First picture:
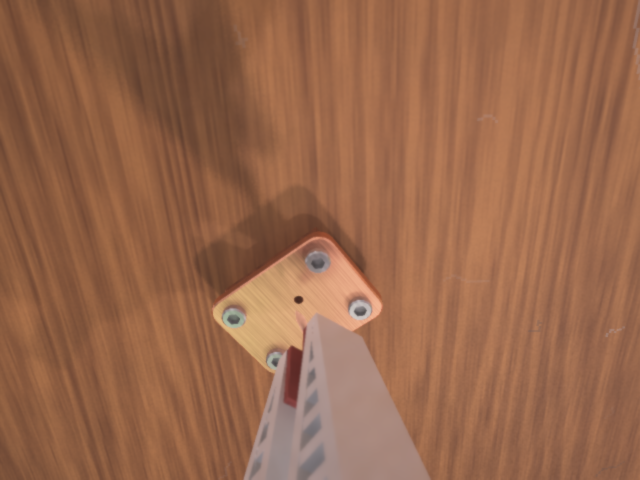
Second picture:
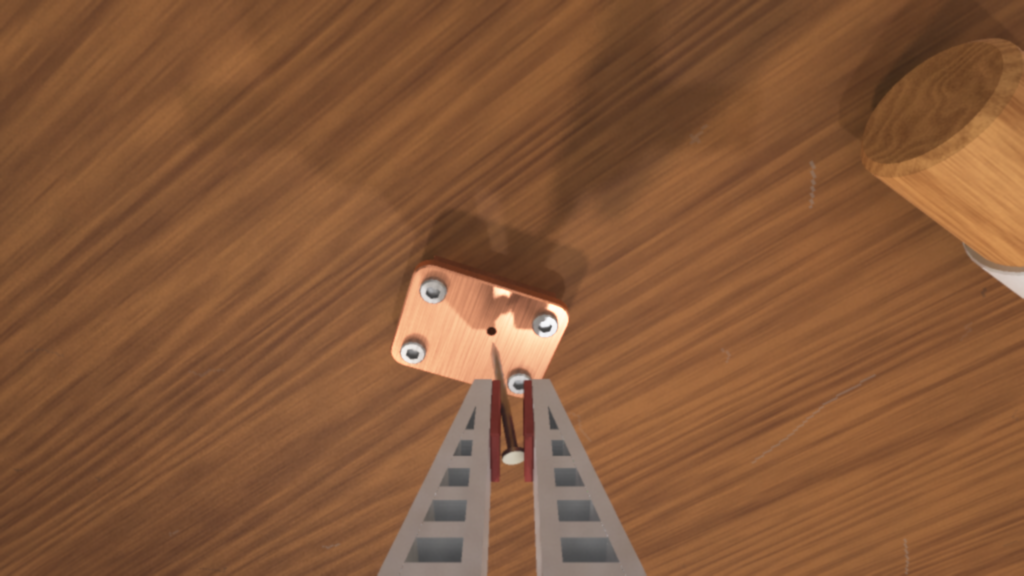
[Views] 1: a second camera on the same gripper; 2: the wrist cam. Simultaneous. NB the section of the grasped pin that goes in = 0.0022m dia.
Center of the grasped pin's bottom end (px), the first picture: (296, 310)
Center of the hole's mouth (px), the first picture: (298, 299)
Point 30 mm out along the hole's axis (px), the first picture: (293, 380)
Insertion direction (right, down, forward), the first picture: [0.00, -0.46, 0.89]
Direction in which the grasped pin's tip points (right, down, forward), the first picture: [-0.33, -0.45, 0.83]
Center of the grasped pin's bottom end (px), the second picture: (492, 342)
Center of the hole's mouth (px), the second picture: (491, 331)
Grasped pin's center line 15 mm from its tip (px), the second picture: (502, 396)
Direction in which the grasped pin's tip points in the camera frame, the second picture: [-0.16, -0.69, 0.71]
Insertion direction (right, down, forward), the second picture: [0.00, -0.46, 0.89]
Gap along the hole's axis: 6 mm
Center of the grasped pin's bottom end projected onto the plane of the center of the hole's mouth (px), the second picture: (493, 328)
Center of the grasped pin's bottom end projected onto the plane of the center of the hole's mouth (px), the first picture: (297, 297)

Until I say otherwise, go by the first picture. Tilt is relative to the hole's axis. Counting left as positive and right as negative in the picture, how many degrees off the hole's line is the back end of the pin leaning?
-19°

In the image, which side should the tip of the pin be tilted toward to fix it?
Right

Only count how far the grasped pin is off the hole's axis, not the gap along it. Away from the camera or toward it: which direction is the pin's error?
Toward the camera.

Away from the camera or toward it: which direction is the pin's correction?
Away from the camera.
